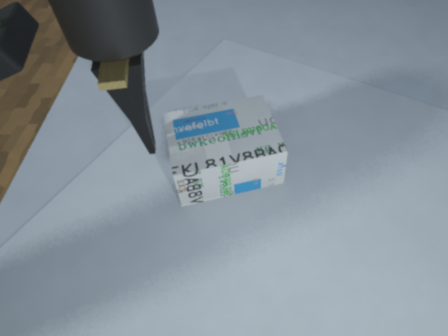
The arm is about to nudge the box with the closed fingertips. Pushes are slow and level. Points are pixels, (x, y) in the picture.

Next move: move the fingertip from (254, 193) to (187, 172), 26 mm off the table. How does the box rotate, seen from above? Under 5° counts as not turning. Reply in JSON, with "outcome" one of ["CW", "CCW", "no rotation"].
{"outcome": "CW"}
